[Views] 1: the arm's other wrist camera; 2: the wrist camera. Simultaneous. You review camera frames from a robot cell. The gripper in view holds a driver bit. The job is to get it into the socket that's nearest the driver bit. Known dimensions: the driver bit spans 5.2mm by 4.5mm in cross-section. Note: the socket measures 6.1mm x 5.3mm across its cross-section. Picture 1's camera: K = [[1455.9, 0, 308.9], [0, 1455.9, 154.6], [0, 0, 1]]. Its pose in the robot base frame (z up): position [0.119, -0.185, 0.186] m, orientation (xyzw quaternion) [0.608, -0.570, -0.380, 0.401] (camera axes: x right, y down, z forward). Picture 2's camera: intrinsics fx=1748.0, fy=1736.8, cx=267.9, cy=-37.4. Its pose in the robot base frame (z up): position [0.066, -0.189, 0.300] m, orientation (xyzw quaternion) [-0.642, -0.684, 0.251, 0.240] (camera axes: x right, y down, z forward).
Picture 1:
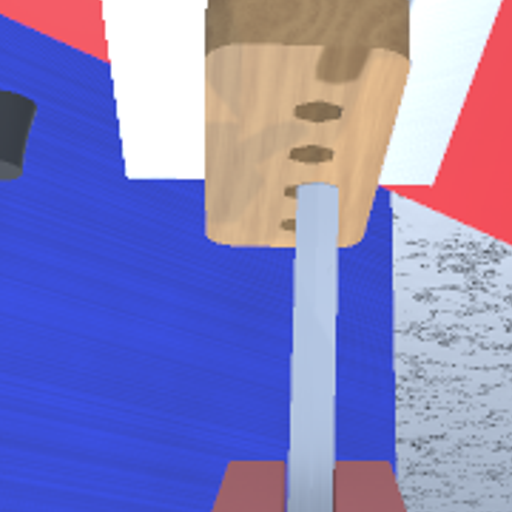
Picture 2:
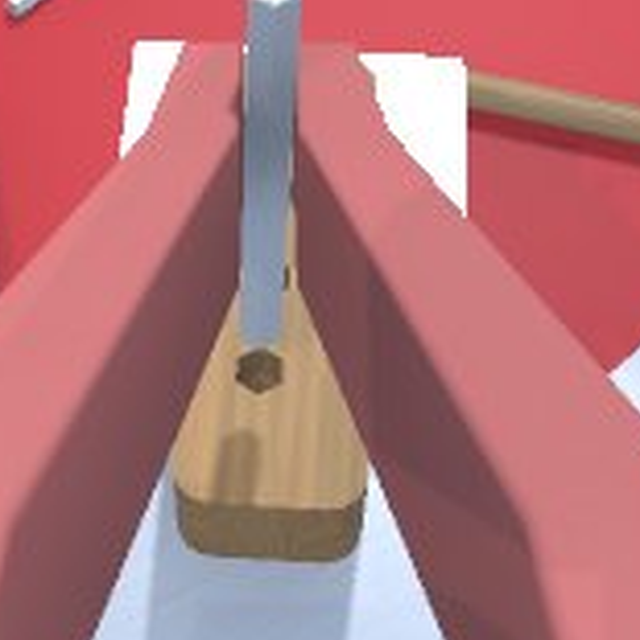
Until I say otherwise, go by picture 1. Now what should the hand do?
Roll the driver bit 3° clockwise, as seen from its back end. Then guide it straight in.

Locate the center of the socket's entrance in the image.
[318, 112]

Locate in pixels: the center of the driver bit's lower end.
[317, 189]

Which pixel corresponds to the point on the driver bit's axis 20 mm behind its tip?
[313, 367]

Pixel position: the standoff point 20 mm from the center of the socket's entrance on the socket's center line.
[317, 282]

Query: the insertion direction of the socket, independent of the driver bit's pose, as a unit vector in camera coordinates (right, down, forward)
[0.01, -0.92, 0.39]

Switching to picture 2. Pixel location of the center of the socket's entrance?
[259, 370]

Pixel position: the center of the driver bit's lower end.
[259, 330]

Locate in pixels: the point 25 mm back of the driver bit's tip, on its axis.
[265, 208]

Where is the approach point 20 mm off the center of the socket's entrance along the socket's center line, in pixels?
[260, 281]

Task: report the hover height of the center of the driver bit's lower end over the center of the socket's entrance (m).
0.009

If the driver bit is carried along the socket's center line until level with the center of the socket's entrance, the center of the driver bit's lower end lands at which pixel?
[259, 370]

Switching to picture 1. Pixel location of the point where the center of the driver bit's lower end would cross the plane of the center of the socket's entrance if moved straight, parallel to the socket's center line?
[318, 112]

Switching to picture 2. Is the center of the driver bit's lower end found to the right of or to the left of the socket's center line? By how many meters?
0.000 m
